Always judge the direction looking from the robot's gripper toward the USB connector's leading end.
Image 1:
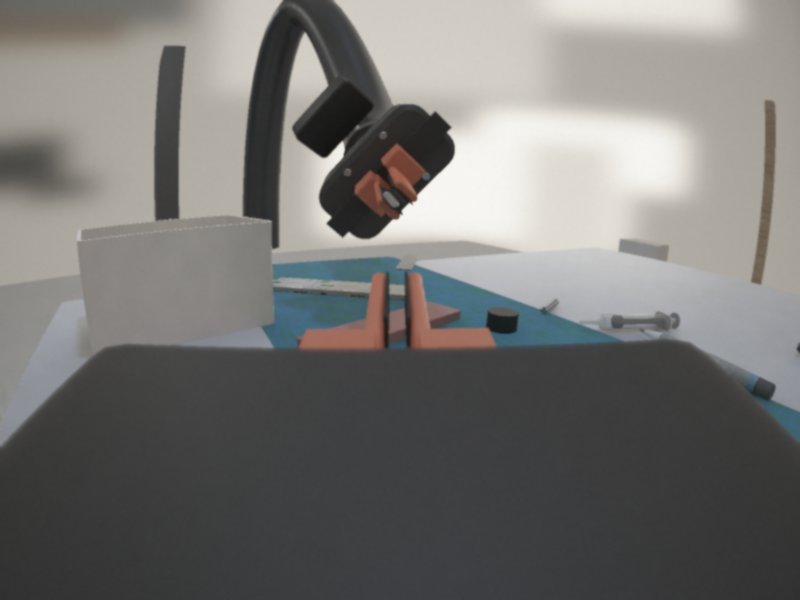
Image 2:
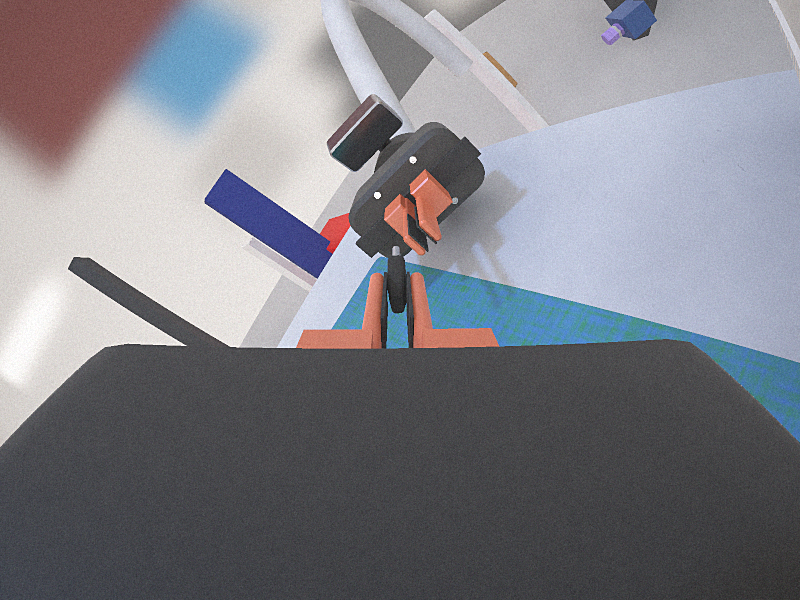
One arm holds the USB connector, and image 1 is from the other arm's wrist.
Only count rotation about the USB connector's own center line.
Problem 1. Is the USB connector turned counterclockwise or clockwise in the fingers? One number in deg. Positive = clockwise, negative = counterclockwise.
-5

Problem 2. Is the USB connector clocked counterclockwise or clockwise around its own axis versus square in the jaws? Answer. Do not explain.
Counterclockwise
